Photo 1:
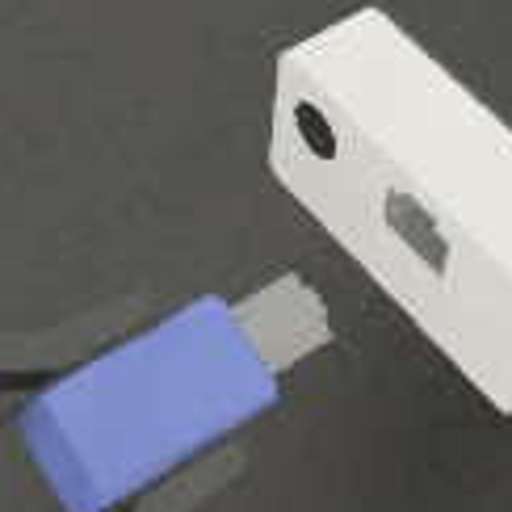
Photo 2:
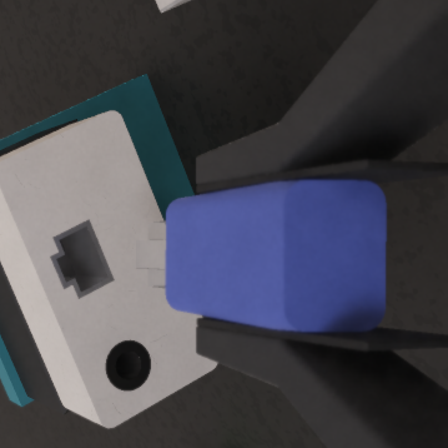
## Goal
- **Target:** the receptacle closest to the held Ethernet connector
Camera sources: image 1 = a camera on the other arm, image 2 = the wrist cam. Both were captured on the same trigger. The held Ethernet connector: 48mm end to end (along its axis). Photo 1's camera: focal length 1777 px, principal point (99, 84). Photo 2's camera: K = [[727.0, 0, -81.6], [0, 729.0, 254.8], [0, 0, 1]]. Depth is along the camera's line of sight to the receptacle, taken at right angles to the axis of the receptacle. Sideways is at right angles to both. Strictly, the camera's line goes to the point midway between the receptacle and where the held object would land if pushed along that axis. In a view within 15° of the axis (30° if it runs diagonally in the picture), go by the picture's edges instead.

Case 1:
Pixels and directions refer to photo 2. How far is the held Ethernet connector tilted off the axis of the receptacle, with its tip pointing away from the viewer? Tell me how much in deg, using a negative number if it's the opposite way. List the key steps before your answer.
If it were straight, the held Ethernet connector would be seen about 33° from end-on
It's seen about 23° from end-on
Its back end leans 33 - 23 = 10° toward the viewer, so its tip points away from the viewer
So: 10
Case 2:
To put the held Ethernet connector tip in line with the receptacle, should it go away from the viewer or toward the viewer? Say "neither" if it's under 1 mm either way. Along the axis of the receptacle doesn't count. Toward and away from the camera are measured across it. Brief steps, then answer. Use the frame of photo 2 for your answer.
Photo 2: tip at (165, 254), receptacle at (83, 259)
Photo 1: tip at (303, 309), receptacle at (415, 231)
Let g be the gap along the axis, d the offset away from photo 2's camera, and s the offset downward in photo 2
s ≈ -1.5 mm
In photo 2 it looks 14.4 mm out along the axis: 0.46 g + 0.89 d + 0.01 s = 14.4
In photo 1 it looks 21.0 mm out along the axis: 0.89 g + 0.46 d = 21.0
Solving: g = 20.8 mm, d = 5.5 mm
So: Toward
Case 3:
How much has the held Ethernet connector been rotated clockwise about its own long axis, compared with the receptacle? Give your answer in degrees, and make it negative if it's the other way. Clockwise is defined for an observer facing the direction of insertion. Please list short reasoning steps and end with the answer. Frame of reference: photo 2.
Across its tip, its midline runs from (164, 286) to (165, 222)
Matched to the receptacle, that would run from (178, 283) to (152, 225)
So it's rolled about 25° clockwise
So: 25
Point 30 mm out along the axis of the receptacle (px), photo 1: (262, 323)
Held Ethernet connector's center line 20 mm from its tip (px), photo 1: (208, 368)
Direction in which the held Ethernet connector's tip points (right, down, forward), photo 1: [0.77, -0.37, 0.52]
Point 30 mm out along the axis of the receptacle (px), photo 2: (167, 262)
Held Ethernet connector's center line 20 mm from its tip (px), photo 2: (217, 254)
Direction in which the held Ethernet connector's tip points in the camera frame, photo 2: [-0.07, -0.01, 1.00]
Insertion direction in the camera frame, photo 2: [-0.25, -0.02, 0.97]
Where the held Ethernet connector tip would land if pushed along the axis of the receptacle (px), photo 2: (107, 252)
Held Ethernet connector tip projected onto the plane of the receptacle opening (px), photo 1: (406, 247)
